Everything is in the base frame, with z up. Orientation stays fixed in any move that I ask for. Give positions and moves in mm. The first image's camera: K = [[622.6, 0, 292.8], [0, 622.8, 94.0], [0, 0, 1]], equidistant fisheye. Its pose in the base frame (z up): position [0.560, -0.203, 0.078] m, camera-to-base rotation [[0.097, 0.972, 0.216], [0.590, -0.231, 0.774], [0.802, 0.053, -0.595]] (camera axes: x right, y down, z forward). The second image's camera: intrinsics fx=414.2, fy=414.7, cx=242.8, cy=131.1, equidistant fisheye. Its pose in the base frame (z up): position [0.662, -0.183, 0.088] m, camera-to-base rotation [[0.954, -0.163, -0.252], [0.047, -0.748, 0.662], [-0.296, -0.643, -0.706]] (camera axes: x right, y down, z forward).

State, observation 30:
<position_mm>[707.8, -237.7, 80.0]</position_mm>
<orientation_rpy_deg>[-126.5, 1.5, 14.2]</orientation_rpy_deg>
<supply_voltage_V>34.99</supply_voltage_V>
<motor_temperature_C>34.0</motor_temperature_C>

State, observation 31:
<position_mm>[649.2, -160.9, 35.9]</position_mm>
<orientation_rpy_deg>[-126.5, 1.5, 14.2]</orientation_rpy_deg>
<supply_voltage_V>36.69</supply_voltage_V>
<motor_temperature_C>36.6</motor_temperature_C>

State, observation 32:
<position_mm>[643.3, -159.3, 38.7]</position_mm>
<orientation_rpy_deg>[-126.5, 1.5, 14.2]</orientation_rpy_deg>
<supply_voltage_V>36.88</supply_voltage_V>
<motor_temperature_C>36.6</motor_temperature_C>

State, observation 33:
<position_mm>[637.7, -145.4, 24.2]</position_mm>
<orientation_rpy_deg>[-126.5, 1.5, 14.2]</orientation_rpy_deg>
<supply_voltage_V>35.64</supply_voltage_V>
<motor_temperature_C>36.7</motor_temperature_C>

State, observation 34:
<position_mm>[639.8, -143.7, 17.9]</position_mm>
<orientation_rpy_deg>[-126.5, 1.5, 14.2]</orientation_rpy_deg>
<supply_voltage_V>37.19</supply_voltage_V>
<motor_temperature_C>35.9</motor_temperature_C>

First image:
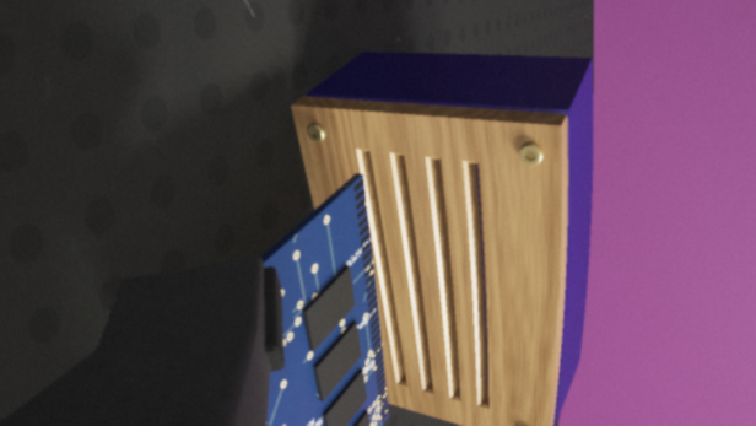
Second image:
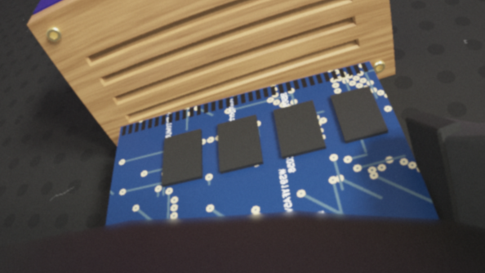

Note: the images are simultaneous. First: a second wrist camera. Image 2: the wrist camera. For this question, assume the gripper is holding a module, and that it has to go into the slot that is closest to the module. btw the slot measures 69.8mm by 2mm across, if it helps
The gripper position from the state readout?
[639.8, -143.7, 17.9]
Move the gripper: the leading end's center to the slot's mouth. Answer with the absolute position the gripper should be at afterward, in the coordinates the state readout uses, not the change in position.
[638.2, -134.7, 15.5]
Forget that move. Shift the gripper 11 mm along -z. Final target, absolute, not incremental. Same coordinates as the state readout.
[639.8, -143.7, 6.9]
